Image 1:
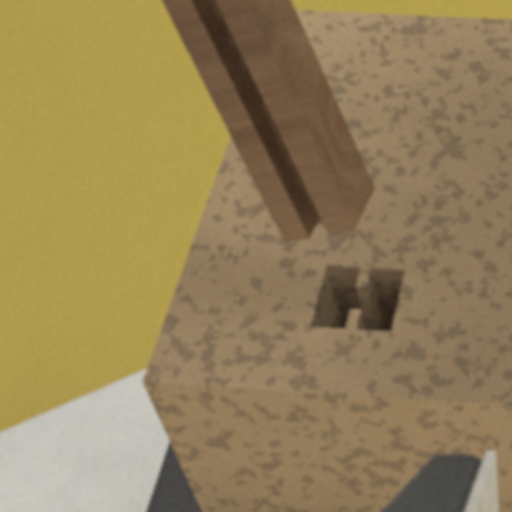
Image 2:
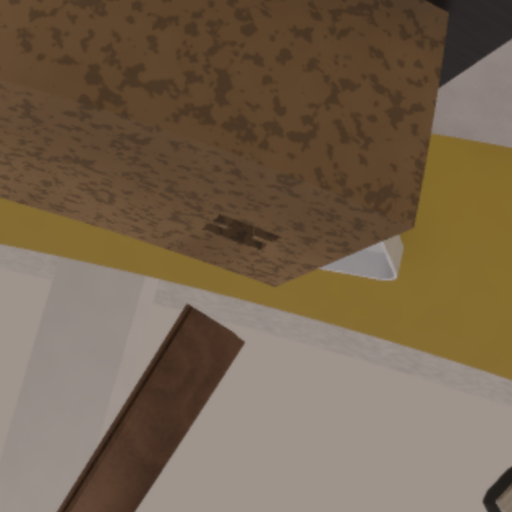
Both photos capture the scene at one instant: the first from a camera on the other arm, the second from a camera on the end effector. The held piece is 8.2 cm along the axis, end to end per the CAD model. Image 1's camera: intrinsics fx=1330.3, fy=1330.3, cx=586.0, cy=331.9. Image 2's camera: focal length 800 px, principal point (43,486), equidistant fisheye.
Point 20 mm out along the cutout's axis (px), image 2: (210,348)
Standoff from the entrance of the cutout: 15.4 mm
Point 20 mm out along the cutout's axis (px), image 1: (333,189)
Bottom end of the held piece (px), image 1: (330,215)
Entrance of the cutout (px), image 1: (358,296)
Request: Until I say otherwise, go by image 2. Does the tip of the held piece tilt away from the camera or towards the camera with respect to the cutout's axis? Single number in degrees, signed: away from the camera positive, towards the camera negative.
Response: -13.6
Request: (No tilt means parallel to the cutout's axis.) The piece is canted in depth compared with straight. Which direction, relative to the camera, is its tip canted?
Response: Toward the camera
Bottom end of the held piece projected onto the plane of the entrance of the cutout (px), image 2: (238,234)
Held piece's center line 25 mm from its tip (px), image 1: (242,30)
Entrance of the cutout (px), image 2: (241,233)
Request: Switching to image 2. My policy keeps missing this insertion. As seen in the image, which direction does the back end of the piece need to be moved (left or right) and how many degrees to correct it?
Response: Right, 16.7 degrees
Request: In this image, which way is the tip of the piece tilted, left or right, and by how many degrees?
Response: Right, 16.7 degrees
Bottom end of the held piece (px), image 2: (215,322)
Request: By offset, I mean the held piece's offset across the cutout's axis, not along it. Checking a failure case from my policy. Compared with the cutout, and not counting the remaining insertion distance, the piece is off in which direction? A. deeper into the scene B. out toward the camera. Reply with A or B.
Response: A
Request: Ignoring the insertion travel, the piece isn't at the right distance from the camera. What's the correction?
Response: Bring it closer to the camera.
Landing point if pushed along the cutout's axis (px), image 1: (350,296)
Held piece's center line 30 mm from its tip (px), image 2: (119,473)
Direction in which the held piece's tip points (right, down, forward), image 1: [0.28, 0.77, 0.57]
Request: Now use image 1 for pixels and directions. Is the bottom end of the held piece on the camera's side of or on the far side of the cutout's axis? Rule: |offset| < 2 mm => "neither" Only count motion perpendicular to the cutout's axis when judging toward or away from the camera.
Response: neither
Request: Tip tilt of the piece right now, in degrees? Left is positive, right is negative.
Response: -10.9°
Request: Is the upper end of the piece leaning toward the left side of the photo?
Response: Yes
